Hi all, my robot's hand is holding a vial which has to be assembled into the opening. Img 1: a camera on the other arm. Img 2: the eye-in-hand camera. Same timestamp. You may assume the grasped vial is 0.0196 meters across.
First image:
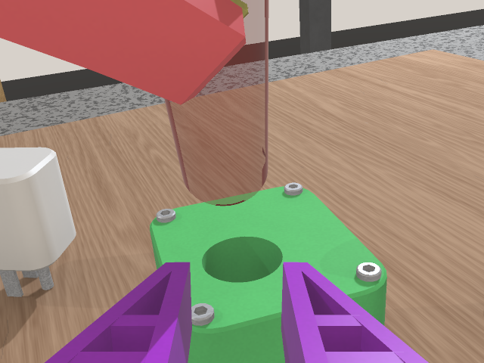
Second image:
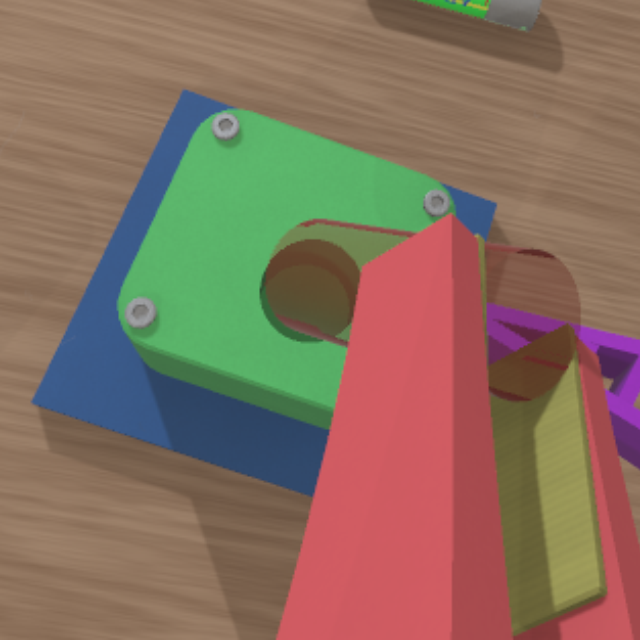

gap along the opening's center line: 23.7 mm
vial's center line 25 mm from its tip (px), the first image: (216, 96)
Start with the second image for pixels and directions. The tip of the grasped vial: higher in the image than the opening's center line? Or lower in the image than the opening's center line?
lower
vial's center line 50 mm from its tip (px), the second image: (492, 316)
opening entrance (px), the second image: (312, 289)
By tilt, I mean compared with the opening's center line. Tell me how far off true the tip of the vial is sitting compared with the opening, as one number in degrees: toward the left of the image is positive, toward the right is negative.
26°
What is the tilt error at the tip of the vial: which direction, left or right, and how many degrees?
Left, 26°
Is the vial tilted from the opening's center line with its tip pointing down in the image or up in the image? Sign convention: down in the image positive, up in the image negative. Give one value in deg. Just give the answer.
-15
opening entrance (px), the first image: (242, 257)
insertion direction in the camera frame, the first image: [0.08, 0.89, 0.44]
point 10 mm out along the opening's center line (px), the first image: (238, 223)
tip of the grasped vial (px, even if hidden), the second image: (313, 274)
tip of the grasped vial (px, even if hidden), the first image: (225, 171)
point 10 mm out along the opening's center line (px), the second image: (316, 280)
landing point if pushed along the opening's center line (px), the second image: (304, 297)
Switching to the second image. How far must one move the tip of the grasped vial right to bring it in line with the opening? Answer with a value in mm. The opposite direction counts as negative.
1.3
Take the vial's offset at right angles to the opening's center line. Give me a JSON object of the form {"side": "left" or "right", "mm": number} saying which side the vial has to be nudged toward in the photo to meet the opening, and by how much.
{"side": "right", "mm": 1.3}
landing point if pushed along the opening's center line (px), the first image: (233, 257)
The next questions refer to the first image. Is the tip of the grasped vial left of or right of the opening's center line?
left
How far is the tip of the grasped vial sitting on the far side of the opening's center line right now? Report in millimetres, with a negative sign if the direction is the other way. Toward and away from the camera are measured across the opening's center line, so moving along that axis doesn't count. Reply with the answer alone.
0.4
